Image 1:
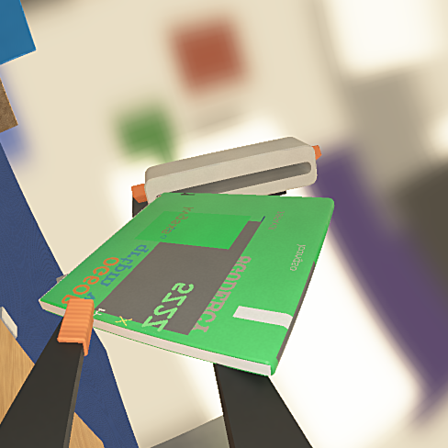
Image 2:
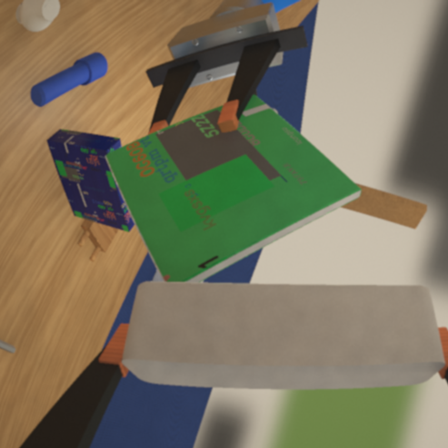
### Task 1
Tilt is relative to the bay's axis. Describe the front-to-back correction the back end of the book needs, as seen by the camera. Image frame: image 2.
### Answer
Leaning away from the camera
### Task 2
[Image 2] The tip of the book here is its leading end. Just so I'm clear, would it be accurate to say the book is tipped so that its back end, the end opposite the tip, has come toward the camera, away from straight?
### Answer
Yes
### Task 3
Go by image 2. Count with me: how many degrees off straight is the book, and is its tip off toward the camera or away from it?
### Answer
3 degrees, away from the camera.
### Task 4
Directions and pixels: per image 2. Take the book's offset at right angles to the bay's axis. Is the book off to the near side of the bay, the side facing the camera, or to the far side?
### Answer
far
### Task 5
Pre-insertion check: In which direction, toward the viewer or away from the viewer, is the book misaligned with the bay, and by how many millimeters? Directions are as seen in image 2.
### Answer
Away from the viewer, 2 mm
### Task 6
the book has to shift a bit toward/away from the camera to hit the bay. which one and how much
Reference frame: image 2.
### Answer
toward, 2 mm
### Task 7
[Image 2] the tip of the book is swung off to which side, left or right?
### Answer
right
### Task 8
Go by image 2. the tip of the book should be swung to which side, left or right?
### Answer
left
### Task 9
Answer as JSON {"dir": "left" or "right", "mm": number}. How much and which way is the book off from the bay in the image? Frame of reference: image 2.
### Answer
{"dir": "left", "mm": 4}
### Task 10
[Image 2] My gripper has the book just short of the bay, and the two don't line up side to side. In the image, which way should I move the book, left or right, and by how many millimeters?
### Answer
Right, 4 mm
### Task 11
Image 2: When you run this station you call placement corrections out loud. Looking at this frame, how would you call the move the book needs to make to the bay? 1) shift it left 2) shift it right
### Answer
2
